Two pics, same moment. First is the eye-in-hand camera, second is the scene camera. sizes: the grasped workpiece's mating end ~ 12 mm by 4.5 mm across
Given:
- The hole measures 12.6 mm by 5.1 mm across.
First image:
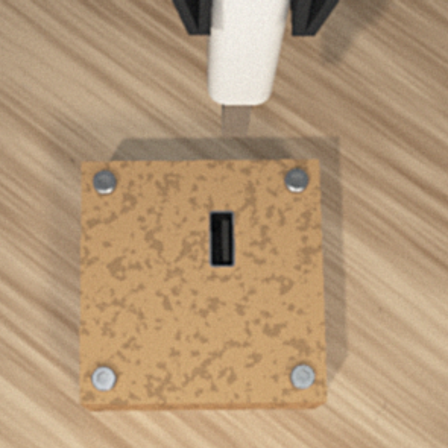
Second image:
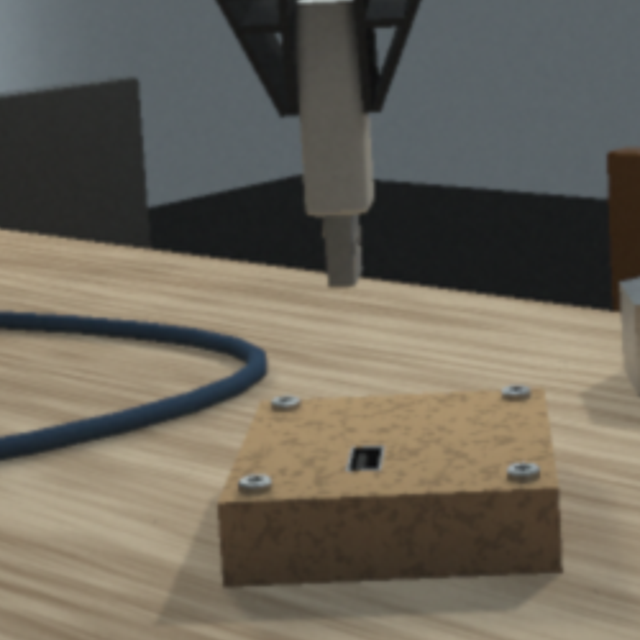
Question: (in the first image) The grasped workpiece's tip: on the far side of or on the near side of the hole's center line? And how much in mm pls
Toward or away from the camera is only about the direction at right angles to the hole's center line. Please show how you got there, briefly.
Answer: The first image: leading end at (234, 105), hole at (221, 239)
The second image: leading end at (345, 279), hole at (365, 458)
Let g be the gap along the axis, d the offset away from the first image's camera, and s the offset to the right in the first image
s ≈ -0.8 mm
In the first image it looks 22.9 mm out along the axis: 0.37 g + 0.93 d + 0.01 s = 22.9
In the second image it looks 28.6 mm out along the axis: 0.95 g - 0.31 d + 0.07 s = 28.6
Solving: g = 33.8 mm, d = 11.2 mm
Answer: far side, 11.2 mm

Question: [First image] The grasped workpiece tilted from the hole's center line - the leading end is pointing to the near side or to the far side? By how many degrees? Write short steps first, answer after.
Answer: Leading end at (234, 105)
20 mm back along its center line: (243, 24)
If it were straight, that would be at (243, 24)
The difference has a component of 0.1 px to the far side
At about 6.36 px/mm, that's 0.1 / 6.36 = 0.0 mm
Its tail end leans asin(0.0 / 20) = 0° that way
Answer: 0°
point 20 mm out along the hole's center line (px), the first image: (226, 200)
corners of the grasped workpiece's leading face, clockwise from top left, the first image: (221, 73), (246, 73), (246, 137), (221, 137)
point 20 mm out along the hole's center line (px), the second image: (359, 344)
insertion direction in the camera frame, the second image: [0.05, 0.99, 0.11]
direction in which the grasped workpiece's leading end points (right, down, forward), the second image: [0.05, 0.99, 0.11]
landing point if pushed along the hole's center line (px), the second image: (357, 480)
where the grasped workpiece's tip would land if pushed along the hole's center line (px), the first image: (224, 191)

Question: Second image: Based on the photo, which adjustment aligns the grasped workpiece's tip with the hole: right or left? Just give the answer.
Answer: right

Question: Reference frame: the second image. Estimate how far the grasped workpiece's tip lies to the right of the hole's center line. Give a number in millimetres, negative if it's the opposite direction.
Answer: -1.7
